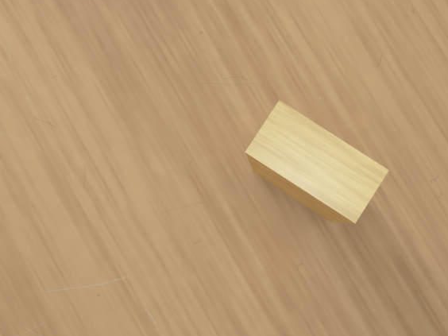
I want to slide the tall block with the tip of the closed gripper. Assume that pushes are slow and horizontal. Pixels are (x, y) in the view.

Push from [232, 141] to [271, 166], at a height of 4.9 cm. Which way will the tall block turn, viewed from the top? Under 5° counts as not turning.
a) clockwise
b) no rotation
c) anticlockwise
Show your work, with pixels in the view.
In the view, it goes mostly right.
The center of mass is at [309, 171].
The push's line passes below the center of mass.
Pushing right, below the center of mass, turns it counterclockwise.
Answer: c
